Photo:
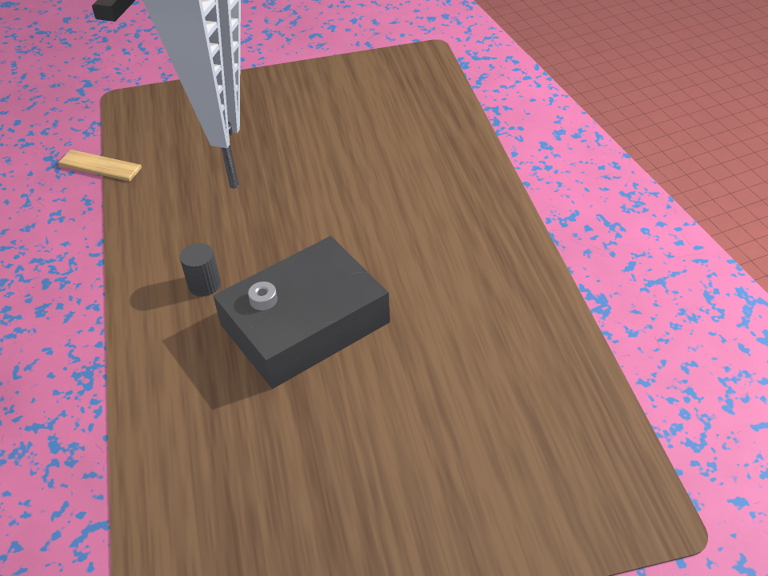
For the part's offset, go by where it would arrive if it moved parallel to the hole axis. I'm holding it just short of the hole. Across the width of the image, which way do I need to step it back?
To the right.
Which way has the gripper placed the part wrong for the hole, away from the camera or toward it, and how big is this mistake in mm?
Toward the camera, 3.3 mm.
